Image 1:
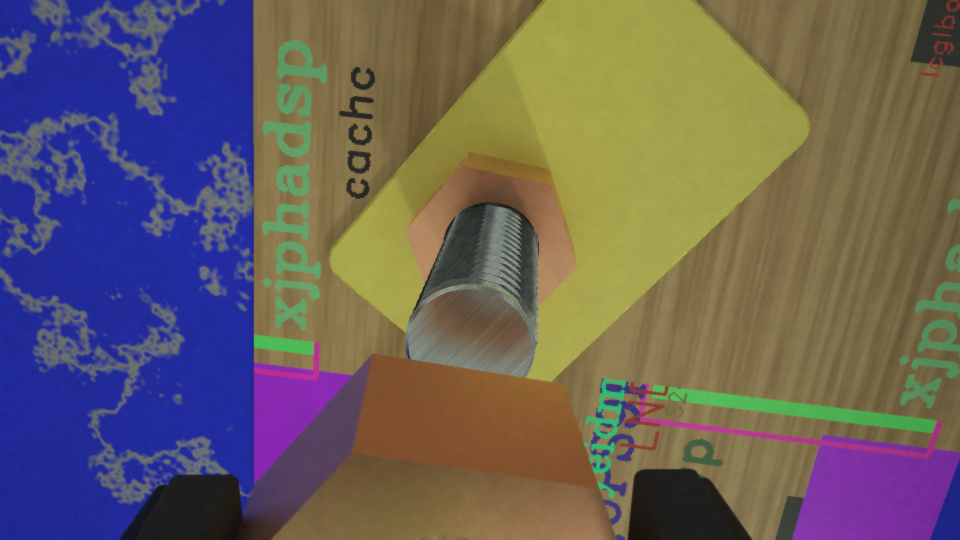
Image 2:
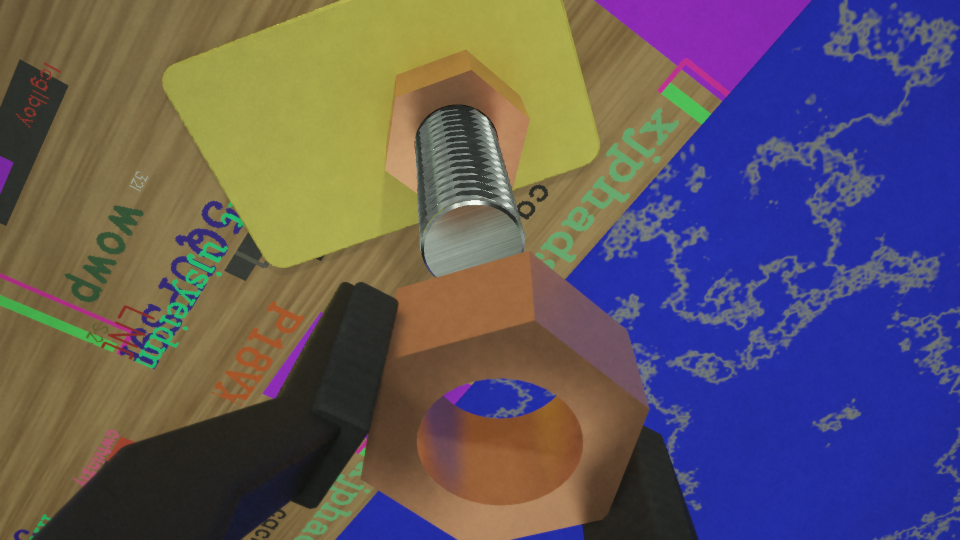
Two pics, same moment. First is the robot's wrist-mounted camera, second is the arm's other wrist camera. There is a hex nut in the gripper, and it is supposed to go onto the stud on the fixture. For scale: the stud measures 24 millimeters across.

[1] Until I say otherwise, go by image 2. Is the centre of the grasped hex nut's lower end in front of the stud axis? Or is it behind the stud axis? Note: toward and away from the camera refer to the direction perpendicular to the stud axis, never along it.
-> in front

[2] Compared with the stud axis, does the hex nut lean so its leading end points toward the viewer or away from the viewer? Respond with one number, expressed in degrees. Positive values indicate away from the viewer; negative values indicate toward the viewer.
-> +4.4

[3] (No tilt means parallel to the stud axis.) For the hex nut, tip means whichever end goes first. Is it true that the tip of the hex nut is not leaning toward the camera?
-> Yes

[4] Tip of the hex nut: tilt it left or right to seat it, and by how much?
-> Left by 5.8°
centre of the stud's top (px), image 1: [469, 347]
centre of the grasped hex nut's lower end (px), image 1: [439, 507]
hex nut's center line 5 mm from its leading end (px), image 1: [439, 535]
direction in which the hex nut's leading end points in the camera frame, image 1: [-0.05, -0.32, 0.95]
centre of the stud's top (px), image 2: [473, 248]
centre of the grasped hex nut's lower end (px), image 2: [499, 362]
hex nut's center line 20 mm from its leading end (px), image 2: [499, 443]
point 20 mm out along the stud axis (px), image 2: [481, 299]
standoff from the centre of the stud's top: 41.9 mm
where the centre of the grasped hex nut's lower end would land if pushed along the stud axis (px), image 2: [478, 240]
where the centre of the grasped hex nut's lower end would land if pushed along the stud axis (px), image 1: [469, 358]

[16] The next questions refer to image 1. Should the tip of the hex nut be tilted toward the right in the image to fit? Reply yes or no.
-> yes
